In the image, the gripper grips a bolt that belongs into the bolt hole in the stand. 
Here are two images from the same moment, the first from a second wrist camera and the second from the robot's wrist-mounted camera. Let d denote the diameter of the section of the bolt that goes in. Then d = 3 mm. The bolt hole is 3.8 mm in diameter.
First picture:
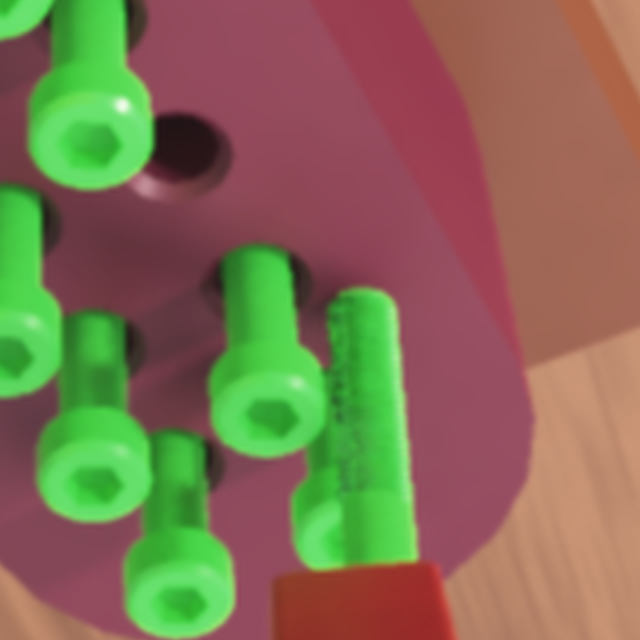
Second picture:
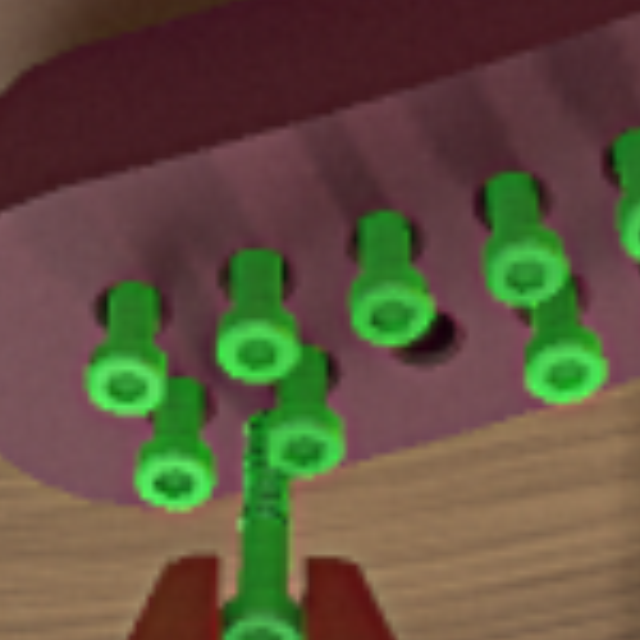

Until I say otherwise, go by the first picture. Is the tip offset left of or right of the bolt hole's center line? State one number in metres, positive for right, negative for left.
+0.0073

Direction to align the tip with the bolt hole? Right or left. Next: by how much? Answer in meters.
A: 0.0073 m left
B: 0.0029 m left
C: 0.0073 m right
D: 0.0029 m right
A

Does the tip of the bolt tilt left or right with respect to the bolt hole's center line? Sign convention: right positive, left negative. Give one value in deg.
+2

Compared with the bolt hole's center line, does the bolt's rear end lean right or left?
left

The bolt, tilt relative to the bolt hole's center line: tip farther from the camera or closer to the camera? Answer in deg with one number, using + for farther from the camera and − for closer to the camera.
-1

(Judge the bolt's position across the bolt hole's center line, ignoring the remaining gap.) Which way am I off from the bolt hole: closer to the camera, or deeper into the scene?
Deeper into the scene.

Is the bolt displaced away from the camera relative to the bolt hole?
Yes
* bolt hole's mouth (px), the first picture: (175,156)
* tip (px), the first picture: (360,312)
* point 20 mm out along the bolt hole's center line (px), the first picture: (195,502)
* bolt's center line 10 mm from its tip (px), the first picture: (373,481)
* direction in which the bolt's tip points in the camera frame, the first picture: [0.02, -0.58, 0.82]
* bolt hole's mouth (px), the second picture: (426,337)
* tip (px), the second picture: (269,427)
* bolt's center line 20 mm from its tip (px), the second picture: (262,619)
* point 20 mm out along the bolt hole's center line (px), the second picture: (448,536)
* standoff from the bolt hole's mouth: 0.0002 m
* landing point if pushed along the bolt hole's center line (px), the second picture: (269,425)
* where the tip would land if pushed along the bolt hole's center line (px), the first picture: (360,308)

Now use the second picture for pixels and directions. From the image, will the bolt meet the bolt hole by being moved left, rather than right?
No

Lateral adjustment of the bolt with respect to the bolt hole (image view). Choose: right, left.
Right

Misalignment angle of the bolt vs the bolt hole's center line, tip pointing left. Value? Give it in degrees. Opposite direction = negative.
-1

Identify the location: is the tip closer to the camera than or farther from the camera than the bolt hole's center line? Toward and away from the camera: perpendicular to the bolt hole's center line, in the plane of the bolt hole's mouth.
farther
